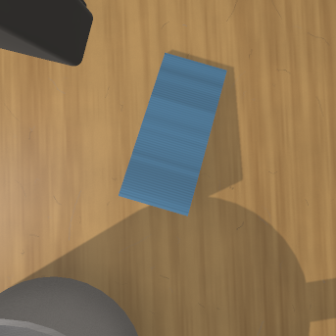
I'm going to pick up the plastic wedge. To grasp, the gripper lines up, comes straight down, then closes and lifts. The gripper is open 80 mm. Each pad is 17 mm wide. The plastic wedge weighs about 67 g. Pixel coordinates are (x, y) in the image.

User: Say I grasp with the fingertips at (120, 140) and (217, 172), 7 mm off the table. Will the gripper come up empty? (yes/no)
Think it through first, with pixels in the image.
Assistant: Way in: clear.
The fingers overlap it by 10 mm from their tips.
Width at the pads: 52 mm
Once gripped, the pads press on it head-on.
Weight: about 67 g
Center of mass: (170, 147), 8 mm horizontally from the middle of where it's gripped
The pads can hold that.
Answer: no
